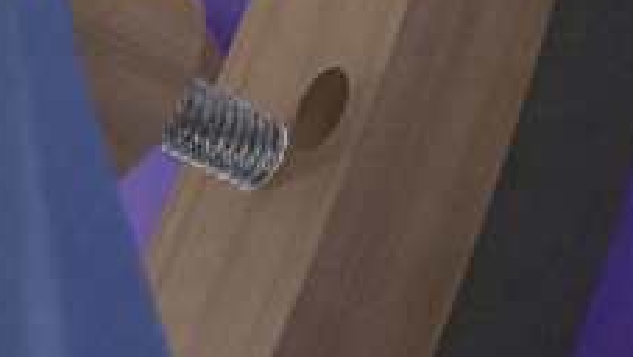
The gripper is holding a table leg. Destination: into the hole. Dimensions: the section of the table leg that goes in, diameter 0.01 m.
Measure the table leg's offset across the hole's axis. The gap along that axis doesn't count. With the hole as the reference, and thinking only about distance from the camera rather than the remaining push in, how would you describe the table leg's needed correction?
Closer to the camera
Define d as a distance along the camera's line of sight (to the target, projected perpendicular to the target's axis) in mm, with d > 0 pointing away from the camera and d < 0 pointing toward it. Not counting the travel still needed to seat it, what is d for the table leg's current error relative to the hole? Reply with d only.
6.7
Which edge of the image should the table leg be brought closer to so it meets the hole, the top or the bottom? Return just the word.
top
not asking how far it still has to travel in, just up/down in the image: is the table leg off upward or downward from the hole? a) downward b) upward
a
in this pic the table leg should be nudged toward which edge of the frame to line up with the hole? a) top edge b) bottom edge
a
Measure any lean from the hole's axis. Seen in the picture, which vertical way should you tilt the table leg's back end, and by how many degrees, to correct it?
Down, 3.2°
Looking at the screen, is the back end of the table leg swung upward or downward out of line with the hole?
upward
